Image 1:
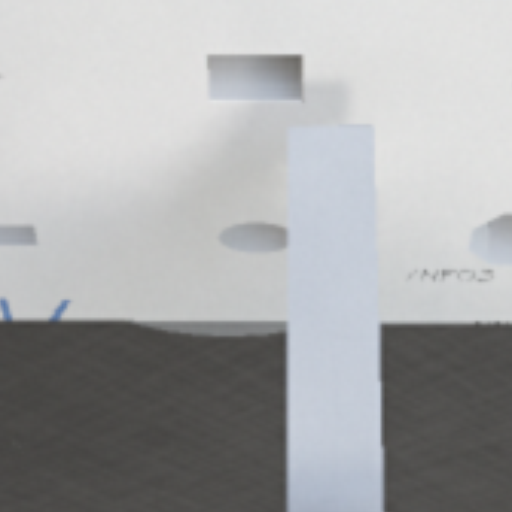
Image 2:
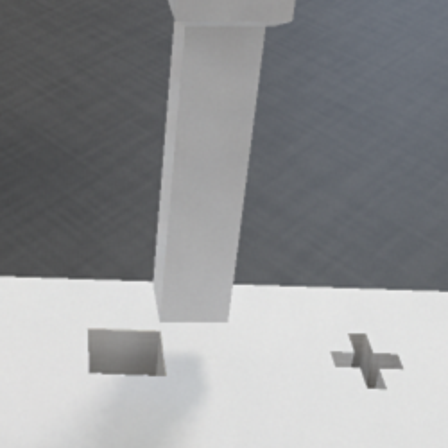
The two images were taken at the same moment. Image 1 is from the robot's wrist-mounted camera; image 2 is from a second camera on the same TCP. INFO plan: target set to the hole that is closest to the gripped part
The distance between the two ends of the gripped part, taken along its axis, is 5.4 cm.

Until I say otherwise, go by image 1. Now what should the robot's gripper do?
Twist the gripped part 3 deg clockwise, as seen from its tail end. Shift the gripped part 6.6 mm left. Then guide it straight in.
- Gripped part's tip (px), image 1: (331, 140)
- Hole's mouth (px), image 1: (255, 78)
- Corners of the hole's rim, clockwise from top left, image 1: (207, 55), (303, 56), (301, 101), (209, 100)
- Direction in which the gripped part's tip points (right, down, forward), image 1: [0.00, -0.93, 0.37]
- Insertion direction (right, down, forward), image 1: [0.00, -0.93, 0.37]
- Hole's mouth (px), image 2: (125, 351)
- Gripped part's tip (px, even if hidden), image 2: (189, 307)
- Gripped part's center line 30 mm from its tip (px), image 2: (213, 71)
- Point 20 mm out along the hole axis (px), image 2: (134, 209)
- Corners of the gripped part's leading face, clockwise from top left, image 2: (157, 293), (214, 293), (222, 322), (163, 322)
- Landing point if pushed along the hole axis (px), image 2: (184, 352)
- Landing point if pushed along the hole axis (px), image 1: (330, 77)
